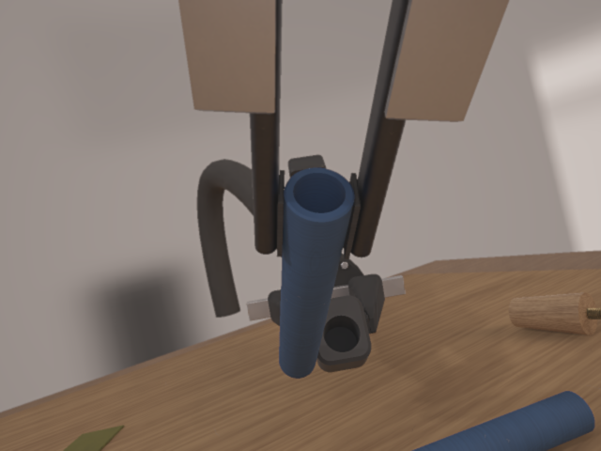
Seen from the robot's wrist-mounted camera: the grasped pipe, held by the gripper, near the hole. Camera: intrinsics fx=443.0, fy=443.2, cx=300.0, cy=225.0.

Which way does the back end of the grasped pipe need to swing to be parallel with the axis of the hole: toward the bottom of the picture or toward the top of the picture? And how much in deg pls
Down, 10°
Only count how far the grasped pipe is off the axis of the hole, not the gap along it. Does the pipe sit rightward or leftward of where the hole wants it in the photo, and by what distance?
Leftward, 22.5 mm
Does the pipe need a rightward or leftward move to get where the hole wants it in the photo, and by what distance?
Rightward, 22.5 mm
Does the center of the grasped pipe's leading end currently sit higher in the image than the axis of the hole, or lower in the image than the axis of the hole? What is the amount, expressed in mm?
Lower, 13.3 mm
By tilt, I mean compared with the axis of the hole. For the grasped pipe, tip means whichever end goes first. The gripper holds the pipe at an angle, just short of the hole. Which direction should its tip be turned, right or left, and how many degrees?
Right, 6 degrees
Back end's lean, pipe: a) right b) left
a
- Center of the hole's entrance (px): x=341, y=333
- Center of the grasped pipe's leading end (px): x=297, y=359
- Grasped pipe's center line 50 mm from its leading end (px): x=302, y=317
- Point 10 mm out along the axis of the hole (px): x=342, y=329
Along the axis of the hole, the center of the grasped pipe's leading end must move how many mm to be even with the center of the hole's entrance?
Can't tell exactly when looking along the axis: about 0 to 13 mm. A side view would help.
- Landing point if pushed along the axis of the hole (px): x=297, y=360
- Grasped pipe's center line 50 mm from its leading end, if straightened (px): x=289, y=338
